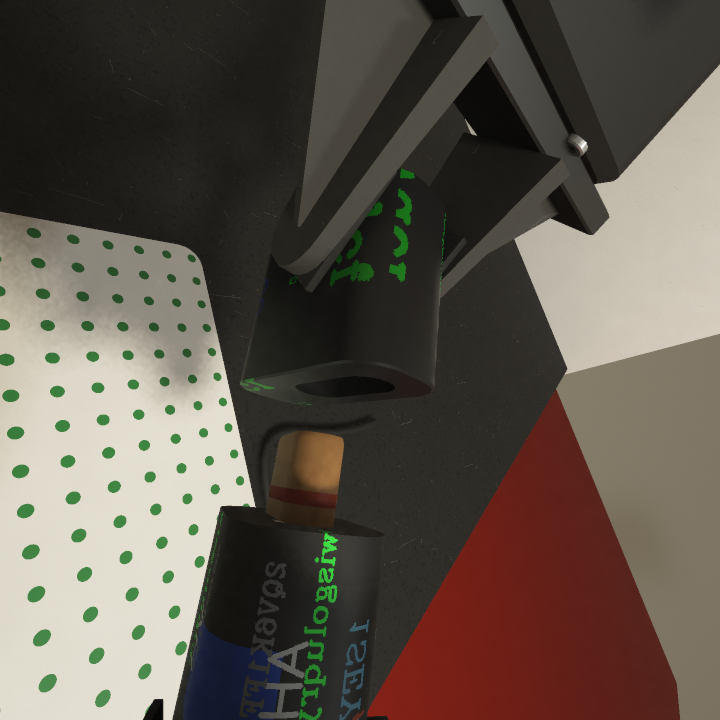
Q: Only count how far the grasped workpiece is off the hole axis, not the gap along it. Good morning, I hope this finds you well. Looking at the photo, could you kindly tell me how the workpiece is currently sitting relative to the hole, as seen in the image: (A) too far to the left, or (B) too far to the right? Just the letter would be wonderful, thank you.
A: A

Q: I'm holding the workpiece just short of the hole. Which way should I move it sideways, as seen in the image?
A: Right.

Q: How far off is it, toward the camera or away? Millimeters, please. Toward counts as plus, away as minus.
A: -8.7 mm
